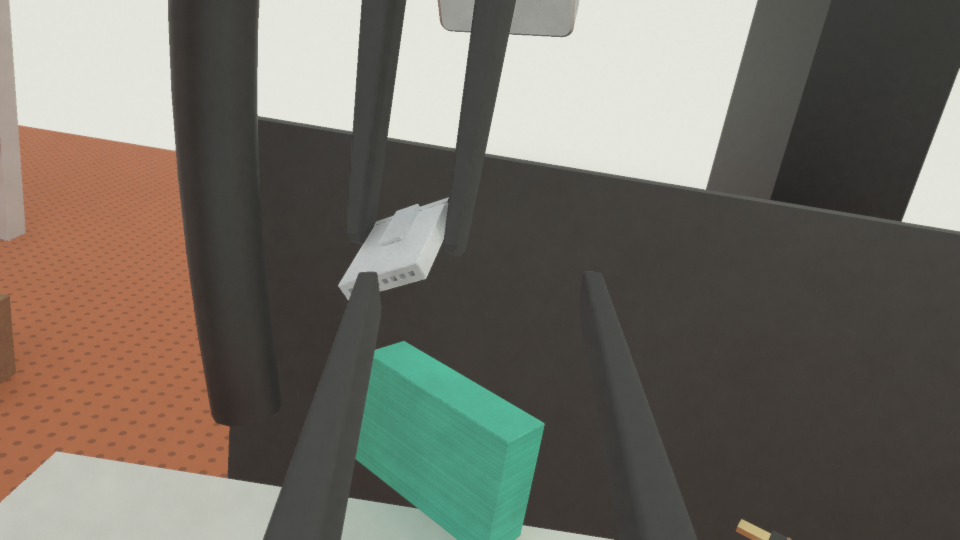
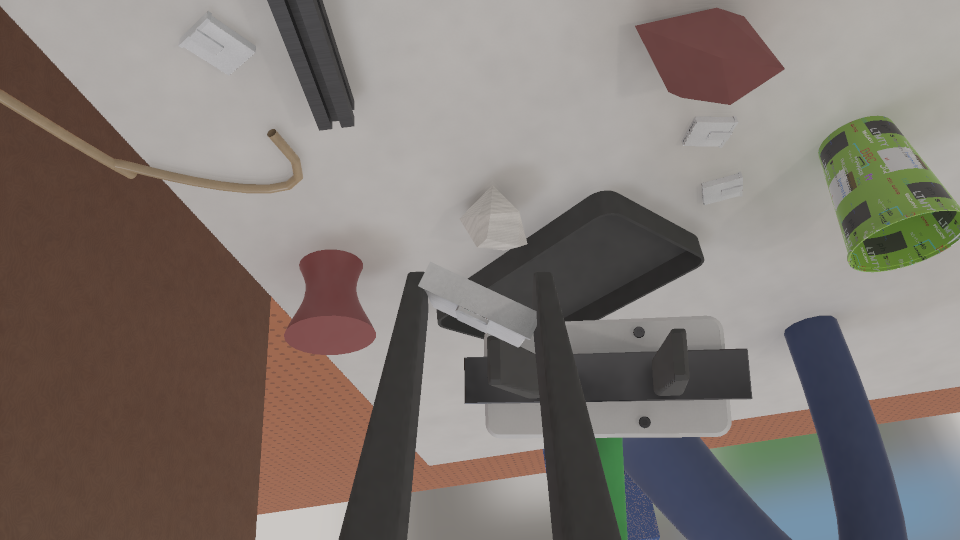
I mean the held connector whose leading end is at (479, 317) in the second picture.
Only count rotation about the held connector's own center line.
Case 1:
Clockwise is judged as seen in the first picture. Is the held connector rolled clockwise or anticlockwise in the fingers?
Anticlockwise

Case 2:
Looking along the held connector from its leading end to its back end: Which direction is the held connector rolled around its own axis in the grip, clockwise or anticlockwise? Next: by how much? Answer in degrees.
Anticlockwise, 25°

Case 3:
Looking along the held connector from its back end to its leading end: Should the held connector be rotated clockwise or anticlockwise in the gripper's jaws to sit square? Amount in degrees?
Anticlockwise, 25°

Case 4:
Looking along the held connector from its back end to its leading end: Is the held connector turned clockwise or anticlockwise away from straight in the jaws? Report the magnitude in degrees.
Clockwise, 25°
